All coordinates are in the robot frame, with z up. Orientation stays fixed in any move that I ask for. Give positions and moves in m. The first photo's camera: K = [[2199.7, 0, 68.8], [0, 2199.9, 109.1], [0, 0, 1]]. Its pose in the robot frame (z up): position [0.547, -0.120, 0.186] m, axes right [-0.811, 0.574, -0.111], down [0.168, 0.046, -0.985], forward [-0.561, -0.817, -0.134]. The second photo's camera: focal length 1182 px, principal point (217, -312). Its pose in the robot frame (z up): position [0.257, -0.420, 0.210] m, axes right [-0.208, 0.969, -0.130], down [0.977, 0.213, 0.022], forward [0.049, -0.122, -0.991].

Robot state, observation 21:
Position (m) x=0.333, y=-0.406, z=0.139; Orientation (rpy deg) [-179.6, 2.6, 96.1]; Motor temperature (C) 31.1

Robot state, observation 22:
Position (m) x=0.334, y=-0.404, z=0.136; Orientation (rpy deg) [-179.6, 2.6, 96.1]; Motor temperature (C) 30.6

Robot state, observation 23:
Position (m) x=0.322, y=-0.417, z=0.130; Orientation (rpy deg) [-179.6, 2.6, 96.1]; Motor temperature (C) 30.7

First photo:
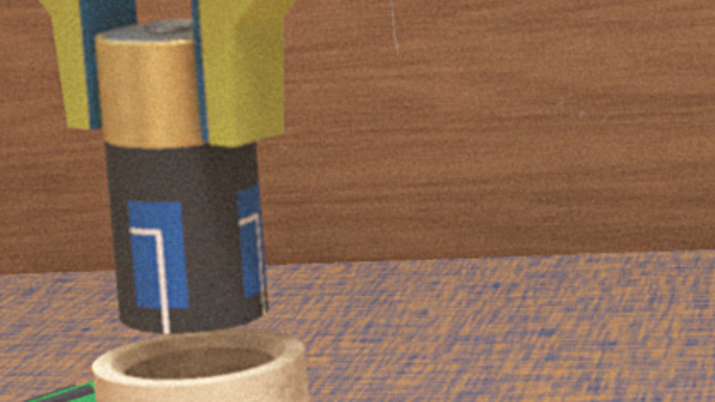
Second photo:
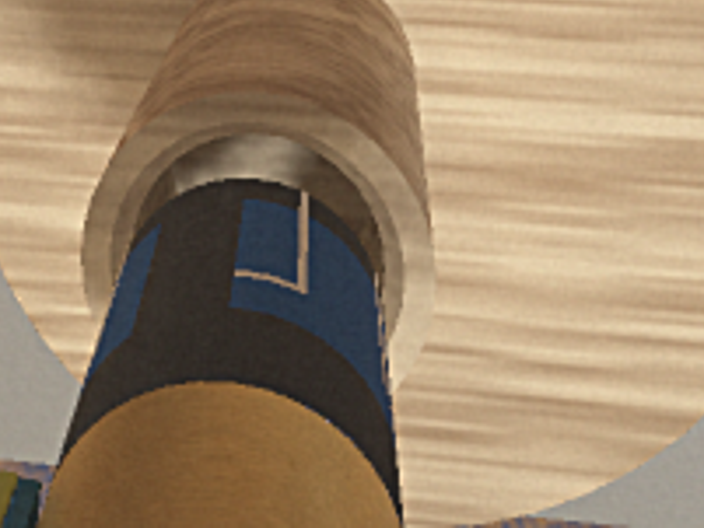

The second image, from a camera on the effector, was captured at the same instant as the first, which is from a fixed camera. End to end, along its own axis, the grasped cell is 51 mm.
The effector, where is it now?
x=0.322, y=-0.417, z=0.130
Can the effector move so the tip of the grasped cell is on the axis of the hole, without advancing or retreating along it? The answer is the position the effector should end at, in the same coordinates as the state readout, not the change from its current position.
x=0.322, y=-0.417, z=0.130
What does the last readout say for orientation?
[-179.6, 2.6, 96.1]
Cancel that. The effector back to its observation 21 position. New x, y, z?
x=0.333, y=-0.406, z=0.139
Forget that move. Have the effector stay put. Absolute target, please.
x=0.322, y=-0.417, z=0.130
